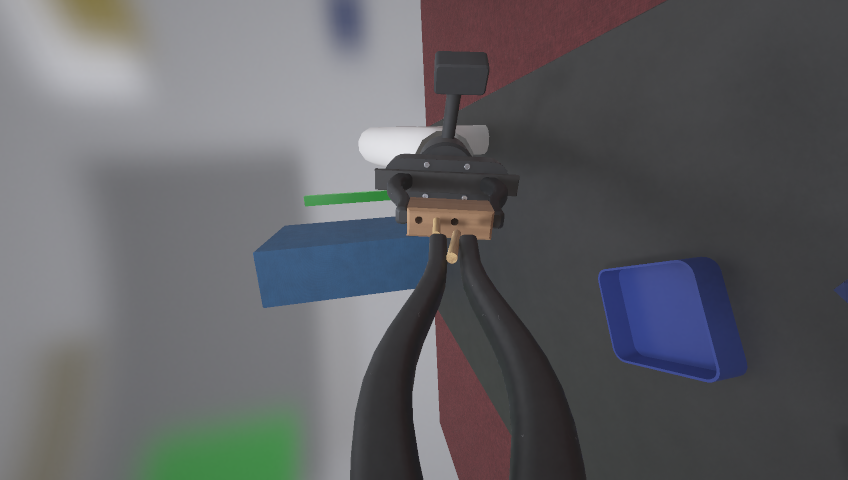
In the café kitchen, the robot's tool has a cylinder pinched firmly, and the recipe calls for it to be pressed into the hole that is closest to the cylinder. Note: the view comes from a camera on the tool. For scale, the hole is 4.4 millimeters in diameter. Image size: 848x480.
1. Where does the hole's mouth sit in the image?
[454, 221]

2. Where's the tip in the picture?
[456, 233]

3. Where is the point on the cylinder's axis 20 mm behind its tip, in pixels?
[454, 243]

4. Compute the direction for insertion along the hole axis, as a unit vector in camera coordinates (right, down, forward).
[0.04, -0.38, 0.92]

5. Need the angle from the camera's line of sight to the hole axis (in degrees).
19.6

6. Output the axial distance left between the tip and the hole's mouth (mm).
21

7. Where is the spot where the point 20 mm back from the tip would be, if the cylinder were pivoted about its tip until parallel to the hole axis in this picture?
[459, 250]

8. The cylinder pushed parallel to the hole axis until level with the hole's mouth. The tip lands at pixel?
[454, 219]

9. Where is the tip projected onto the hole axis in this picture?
[456, 236]

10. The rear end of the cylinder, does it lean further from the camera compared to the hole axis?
No

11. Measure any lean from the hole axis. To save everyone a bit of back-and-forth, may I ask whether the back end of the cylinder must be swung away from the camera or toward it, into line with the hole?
Away

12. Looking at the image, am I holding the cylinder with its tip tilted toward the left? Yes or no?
No

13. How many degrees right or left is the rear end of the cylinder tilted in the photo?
4.1° left.

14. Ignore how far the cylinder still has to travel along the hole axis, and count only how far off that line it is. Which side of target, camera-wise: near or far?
Near.

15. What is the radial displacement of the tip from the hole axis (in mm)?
1
